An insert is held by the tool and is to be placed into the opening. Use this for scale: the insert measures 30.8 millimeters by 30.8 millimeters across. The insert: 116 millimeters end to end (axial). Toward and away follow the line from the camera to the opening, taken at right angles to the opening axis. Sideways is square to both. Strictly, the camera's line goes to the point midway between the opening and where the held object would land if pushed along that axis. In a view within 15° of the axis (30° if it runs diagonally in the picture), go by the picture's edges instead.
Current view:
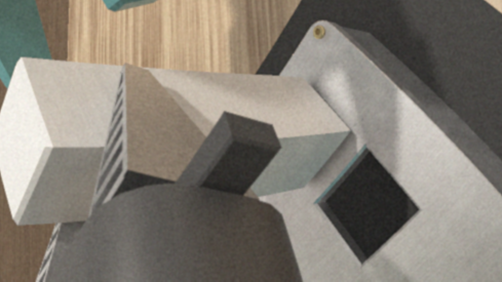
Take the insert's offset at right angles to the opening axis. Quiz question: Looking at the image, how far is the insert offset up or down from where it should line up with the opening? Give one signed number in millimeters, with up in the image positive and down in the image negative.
+32.4 mm

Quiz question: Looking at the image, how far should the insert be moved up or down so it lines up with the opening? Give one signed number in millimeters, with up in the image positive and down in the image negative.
-32.4 mm

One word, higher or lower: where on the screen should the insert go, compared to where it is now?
lower

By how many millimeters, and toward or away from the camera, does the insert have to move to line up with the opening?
20.7 mm toward the camera.
